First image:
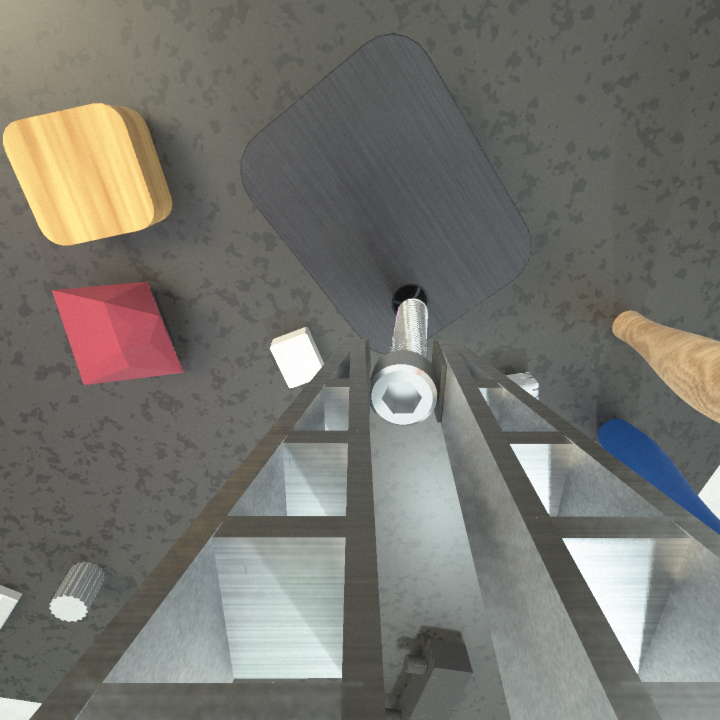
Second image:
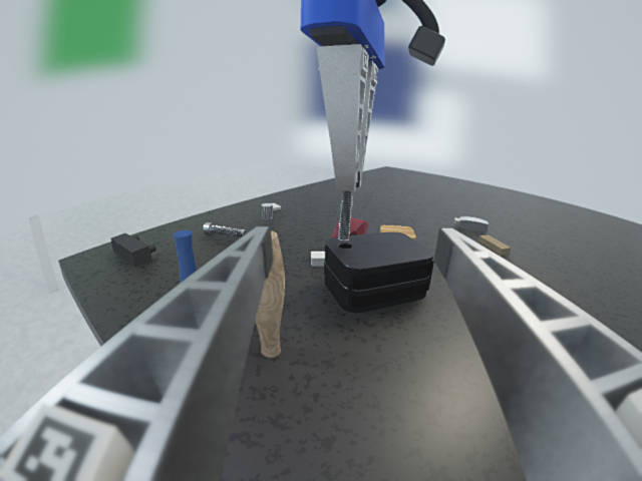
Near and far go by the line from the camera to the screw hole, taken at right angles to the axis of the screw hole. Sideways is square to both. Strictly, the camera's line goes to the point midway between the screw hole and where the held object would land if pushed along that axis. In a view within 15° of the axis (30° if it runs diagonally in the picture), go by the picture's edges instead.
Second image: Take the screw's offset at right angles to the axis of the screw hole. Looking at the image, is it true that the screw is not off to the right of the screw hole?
Yes
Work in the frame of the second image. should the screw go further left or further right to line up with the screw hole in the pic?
further right
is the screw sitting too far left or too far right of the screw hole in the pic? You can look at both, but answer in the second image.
too far left
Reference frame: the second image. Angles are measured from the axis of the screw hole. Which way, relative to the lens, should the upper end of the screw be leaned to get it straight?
Toward the lens
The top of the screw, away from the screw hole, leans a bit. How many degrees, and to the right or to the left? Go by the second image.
1.8° to the right
